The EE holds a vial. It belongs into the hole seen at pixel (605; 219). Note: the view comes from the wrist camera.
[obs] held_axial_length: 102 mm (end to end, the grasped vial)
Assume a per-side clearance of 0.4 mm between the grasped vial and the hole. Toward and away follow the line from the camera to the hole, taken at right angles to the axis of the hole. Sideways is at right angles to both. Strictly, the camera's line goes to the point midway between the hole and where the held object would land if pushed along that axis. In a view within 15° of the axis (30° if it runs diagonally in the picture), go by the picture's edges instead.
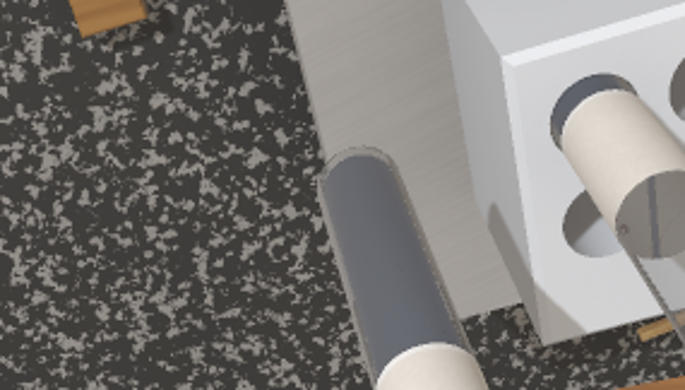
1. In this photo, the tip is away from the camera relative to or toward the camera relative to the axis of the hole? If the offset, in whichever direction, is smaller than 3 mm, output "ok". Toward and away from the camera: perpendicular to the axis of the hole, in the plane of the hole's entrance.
toward

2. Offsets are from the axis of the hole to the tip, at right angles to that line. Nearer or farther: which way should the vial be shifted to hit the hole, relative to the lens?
Farther

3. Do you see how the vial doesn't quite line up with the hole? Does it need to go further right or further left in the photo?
It needs to go further right.

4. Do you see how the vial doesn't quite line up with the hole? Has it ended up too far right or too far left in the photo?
It's ended up too far left.

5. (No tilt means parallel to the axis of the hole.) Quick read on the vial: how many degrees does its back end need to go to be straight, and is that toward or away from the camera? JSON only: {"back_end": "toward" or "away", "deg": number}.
{"back_end": "toward", "deg": 2}

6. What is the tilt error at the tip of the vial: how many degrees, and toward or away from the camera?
2° toward the camera

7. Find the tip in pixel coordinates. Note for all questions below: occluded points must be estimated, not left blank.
(357, 182)

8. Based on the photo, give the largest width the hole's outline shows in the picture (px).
90

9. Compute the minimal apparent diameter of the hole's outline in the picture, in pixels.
70

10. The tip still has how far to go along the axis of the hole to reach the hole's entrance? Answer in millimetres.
2.4 mm

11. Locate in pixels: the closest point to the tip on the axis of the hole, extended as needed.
(609, 227)

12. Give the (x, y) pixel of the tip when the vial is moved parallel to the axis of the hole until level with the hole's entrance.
(355, 175)
